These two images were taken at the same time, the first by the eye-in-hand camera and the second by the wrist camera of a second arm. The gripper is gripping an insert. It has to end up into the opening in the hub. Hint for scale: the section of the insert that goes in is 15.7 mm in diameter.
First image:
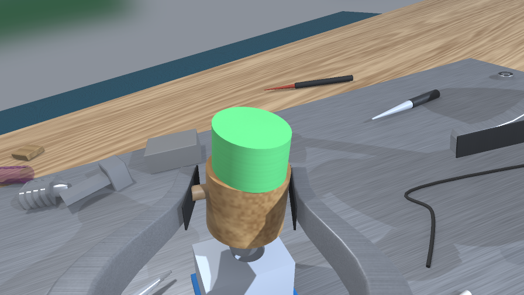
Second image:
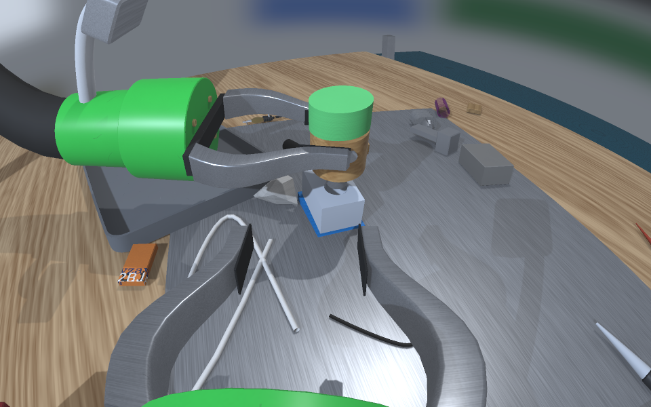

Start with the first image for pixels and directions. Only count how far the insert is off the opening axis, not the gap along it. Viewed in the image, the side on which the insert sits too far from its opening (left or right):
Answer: Left
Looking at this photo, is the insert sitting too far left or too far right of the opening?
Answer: It's sitting too far left.
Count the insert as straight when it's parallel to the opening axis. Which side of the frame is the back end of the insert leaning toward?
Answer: Right
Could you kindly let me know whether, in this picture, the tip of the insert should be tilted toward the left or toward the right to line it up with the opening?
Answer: The tip should be tilted toward the right.
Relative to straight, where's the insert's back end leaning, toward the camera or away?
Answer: It's leaning toward the camera.
